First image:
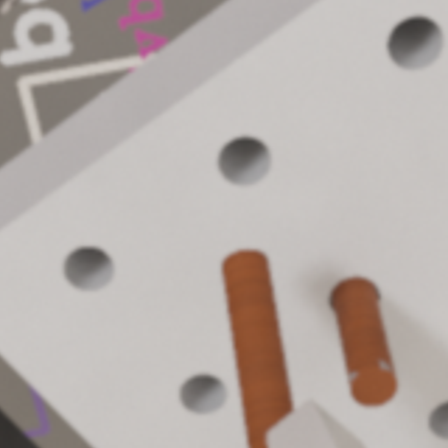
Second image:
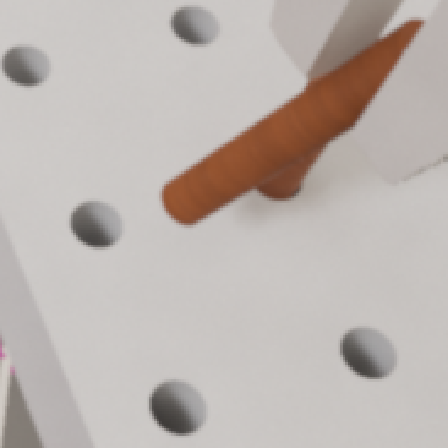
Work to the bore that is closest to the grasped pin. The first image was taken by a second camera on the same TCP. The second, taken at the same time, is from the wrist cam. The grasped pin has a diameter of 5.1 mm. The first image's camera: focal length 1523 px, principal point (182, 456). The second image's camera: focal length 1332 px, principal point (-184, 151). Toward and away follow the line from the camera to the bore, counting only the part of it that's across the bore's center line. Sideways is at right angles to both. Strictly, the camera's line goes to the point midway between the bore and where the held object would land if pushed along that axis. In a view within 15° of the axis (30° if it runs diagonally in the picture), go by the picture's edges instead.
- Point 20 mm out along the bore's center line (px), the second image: (139, 129)
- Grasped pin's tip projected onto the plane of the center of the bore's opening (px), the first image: (240, 218)
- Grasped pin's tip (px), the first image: (245, 264)
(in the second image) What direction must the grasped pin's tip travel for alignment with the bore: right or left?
Left
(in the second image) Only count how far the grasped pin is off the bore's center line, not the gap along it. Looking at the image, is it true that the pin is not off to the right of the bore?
No
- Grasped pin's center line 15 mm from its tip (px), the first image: (263, 381)
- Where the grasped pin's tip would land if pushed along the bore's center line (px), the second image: (157, 247)
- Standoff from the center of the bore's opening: 10 mm
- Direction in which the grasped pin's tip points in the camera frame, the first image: [-0.10, -0.84, 0.53]
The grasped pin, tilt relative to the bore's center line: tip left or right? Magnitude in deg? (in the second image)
20° left
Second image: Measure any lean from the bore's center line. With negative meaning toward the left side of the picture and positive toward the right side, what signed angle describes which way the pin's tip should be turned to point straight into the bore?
+20°
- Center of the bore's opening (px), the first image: (244, 161)
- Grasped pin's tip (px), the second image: (181, 202)
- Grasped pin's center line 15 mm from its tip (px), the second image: (281, 139)
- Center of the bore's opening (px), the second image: (96, 224)
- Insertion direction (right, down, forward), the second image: [-0.02, 0.50, 0.86]
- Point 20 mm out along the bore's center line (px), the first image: (255, 252)
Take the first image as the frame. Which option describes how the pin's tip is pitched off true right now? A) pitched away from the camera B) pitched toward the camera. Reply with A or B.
B
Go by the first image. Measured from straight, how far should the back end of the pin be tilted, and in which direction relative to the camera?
21°, toward the camera
